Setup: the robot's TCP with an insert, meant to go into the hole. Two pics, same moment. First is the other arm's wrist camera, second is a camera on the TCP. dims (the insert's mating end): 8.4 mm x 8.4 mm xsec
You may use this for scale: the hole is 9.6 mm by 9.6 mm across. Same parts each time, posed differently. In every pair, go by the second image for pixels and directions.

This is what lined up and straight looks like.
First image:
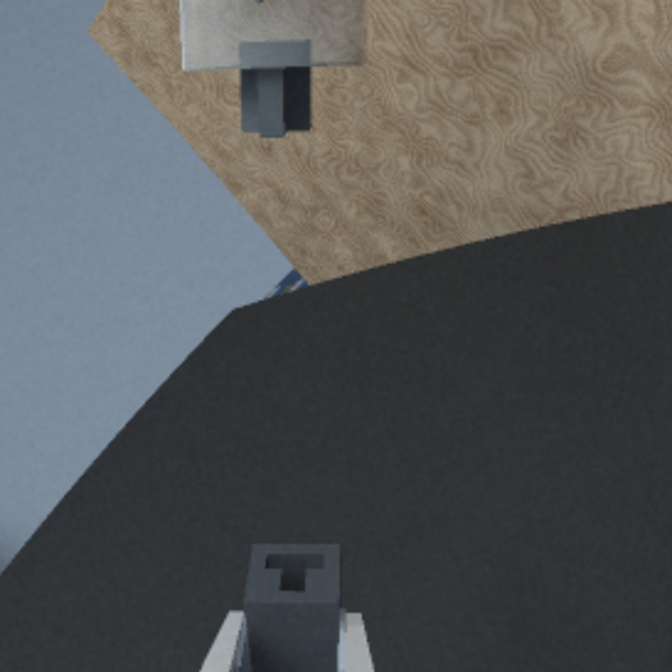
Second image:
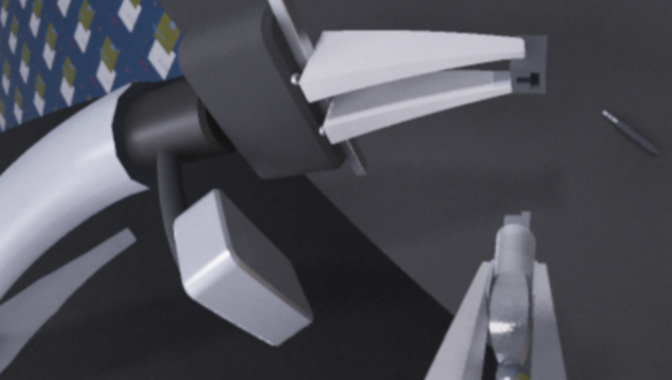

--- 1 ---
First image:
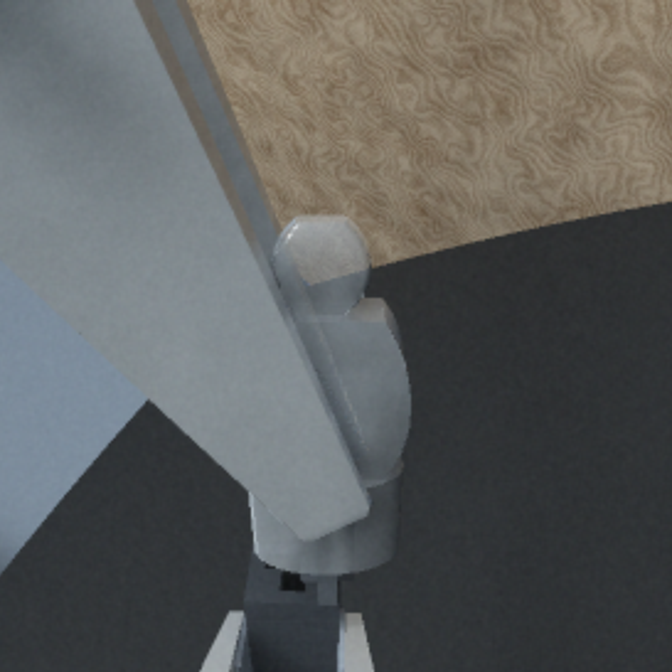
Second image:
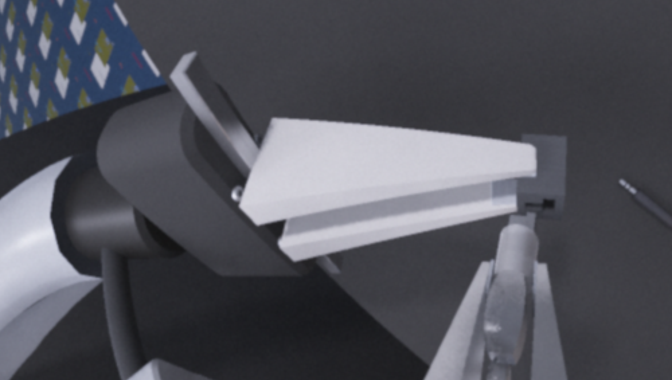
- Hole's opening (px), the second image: [539, 206]
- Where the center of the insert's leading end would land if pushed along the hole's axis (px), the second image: [523, 215]

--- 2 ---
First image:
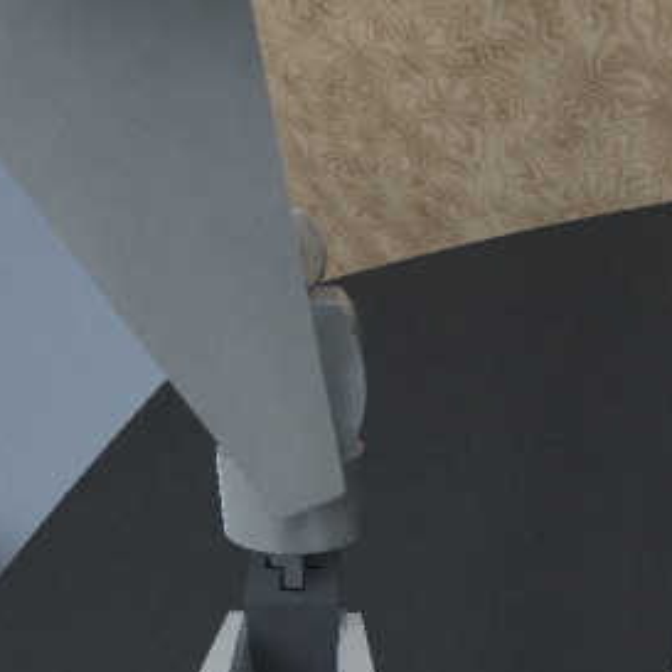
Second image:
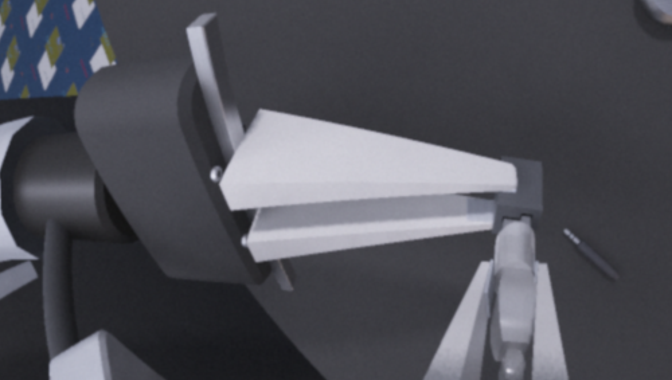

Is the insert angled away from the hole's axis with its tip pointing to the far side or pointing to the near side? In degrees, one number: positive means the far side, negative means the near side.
0
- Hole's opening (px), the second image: [516, 222]
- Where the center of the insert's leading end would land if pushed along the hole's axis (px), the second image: [515, 222]

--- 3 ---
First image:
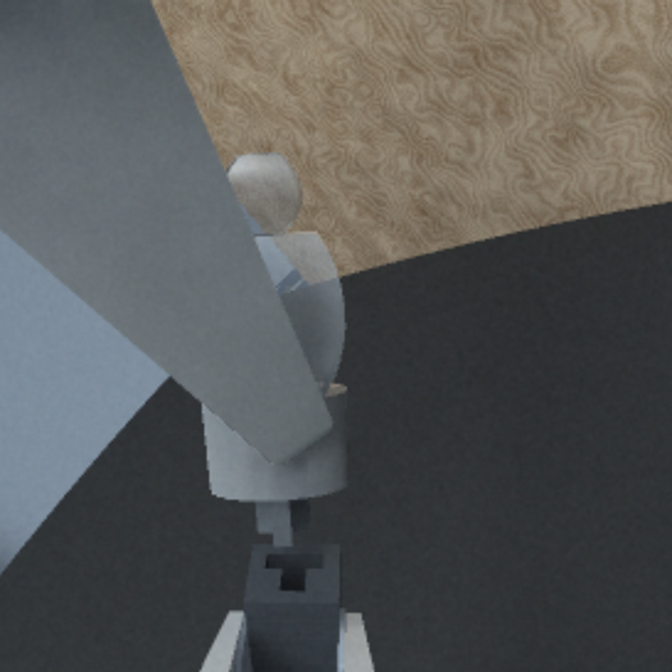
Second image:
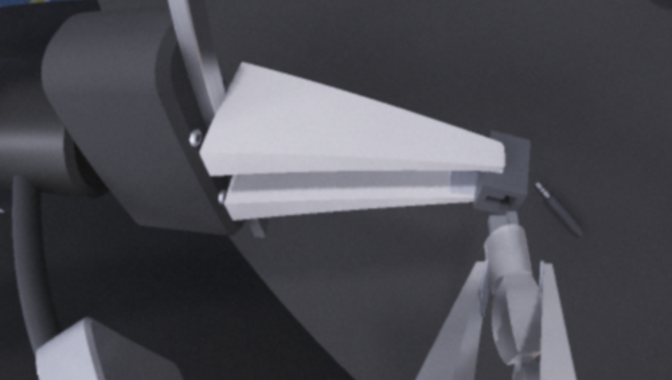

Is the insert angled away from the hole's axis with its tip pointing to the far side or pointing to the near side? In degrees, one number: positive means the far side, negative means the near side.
-1
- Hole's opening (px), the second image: [499, 201]
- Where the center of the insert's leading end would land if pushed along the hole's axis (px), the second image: [502, 200]

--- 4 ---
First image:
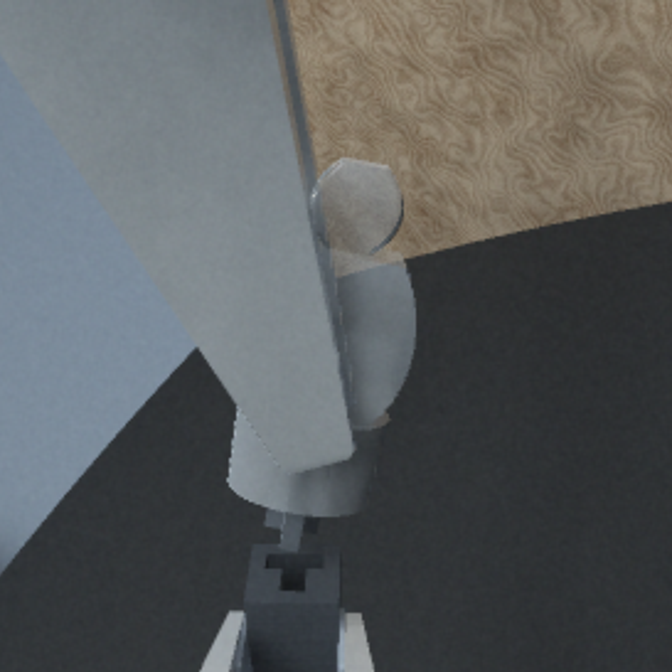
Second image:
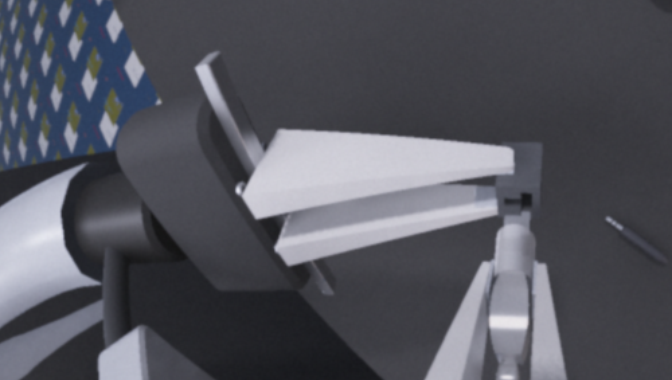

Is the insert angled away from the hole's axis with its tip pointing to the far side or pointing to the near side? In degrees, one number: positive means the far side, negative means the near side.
-11
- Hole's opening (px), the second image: [518, 202]
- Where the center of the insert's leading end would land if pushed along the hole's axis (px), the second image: [519, 202]
